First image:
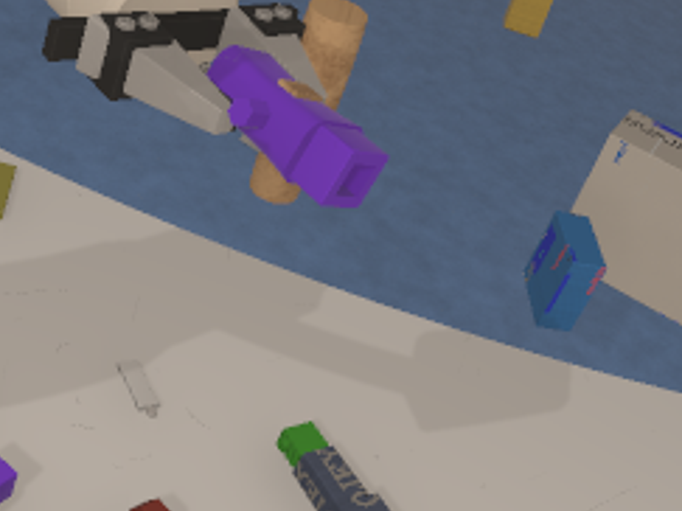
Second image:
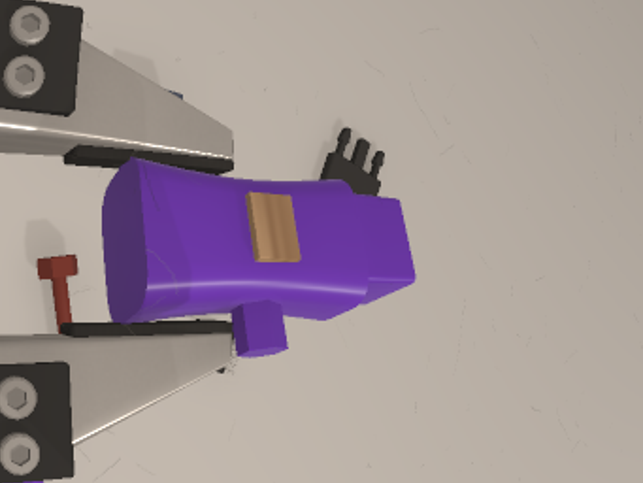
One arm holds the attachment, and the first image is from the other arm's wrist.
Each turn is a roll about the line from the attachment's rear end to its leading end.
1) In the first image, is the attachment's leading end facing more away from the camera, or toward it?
Toward

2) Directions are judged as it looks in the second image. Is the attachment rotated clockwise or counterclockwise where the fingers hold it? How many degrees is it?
16° counterclockwise
